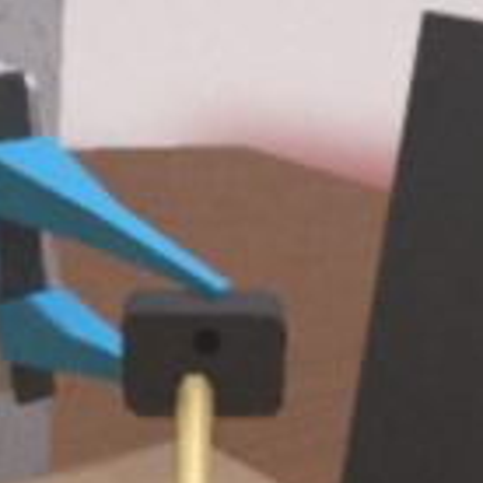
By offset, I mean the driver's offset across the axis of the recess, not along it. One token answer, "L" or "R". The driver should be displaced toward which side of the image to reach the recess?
R

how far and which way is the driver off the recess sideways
2.8 mm left

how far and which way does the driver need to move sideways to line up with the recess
2.8 mm right

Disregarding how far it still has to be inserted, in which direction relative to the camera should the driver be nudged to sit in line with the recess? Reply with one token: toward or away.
toward

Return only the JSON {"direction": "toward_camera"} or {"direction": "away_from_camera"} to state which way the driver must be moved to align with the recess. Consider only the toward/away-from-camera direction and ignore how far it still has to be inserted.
{"direction": "toward_camera"}
